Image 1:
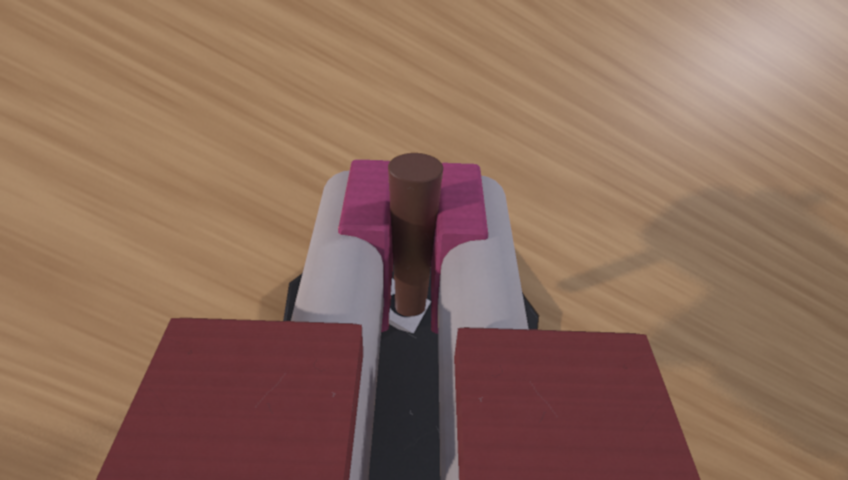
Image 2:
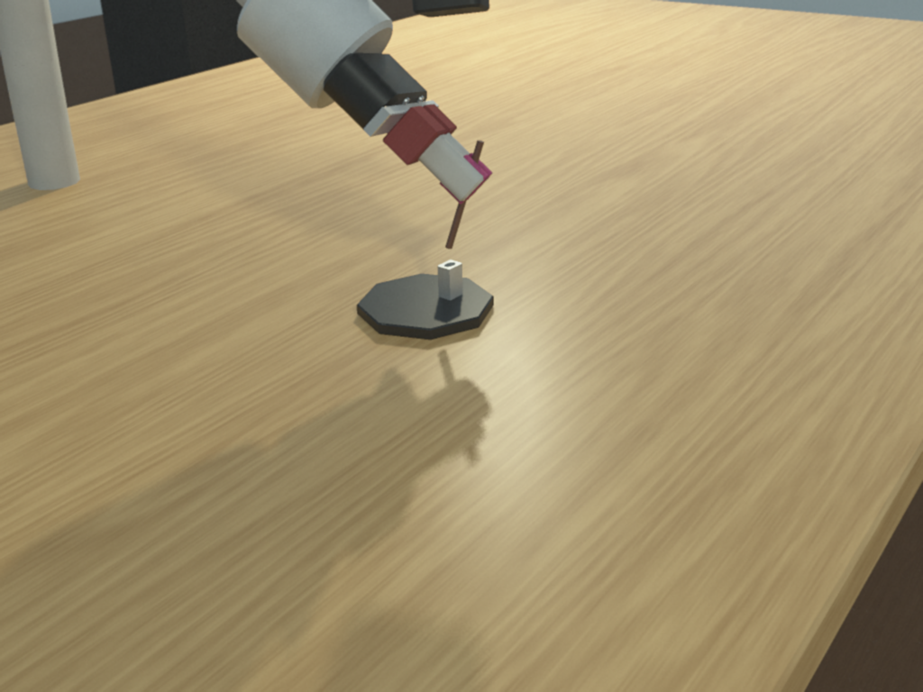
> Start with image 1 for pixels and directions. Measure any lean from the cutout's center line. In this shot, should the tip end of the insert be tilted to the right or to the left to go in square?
It should be tilted to the left.
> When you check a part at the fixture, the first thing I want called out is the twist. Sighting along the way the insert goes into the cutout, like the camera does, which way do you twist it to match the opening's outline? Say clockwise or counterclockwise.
clockwise
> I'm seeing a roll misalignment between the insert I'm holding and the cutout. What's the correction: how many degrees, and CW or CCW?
25.9° CW
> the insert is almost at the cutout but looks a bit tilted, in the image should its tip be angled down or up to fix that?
its tip should be angled up.
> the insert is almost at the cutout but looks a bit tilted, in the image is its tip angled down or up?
its tip is angled down.
